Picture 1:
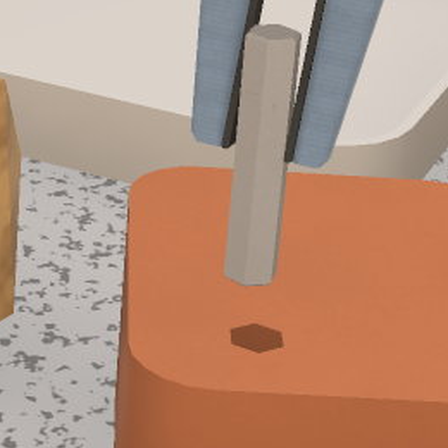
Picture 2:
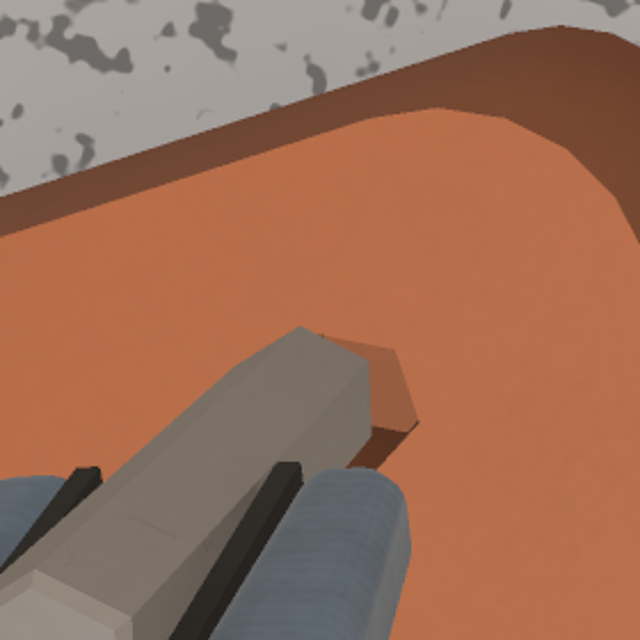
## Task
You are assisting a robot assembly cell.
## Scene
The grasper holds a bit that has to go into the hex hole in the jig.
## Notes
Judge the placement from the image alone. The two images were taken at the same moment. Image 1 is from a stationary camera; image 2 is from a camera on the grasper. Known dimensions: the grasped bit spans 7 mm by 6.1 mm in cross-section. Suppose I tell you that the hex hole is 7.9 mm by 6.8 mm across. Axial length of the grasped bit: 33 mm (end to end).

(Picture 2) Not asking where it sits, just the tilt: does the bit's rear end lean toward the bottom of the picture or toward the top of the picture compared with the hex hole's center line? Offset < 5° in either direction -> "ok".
ok
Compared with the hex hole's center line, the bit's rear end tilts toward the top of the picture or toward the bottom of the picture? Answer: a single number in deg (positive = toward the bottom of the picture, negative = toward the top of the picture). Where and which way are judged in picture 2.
+0.6
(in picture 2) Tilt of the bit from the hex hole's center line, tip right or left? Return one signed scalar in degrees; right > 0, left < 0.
-0.5
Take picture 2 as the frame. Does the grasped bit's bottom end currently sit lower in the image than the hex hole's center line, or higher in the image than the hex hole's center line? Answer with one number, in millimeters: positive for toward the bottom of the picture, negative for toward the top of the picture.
-3.3
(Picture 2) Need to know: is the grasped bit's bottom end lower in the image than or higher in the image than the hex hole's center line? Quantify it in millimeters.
3.3 mm higher
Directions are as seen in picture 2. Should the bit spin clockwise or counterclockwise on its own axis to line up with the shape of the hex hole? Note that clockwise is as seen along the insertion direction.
counterclockwise
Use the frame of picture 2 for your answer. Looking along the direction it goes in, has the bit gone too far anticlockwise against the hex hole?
No
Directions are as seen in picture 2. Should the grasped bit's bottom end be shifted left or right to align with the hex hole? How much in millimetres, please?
1.1 mm left
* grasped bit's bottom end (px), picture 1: (249, 276)
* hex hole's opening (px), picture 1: (256, 337)
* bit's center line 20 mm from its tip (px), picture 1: (264, 130)
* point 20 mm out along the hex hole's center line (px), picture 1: (271, 200)
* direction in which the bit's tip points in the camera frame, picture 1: [-0.07, 0.90, 0.43]
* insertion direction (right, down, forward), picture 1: [-0.07, 0.89, 0.44]
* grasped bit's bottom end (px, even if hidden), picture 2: (305, 398)
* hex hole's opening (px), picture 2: (342, 407)
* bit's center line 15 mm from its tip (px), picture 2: (204, 503)
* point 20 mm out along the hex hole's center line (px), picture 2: (218, 536)
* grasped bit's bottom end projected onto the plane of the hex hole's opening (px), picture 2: (363, 342)
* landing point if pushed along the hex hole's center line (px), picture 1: (242, 347)
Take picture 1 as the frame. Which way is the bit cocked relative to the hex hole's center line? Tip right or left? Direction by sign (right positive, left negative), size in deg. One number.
+0.4
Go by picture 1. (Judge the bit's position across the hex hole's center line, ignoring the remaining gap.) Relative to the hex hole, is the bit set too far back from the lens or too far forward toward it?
Too far forward toward the lens, 3.0 mm.
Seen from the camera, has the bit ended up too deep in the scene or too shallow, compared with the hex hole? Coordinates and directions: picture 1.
Too shallow
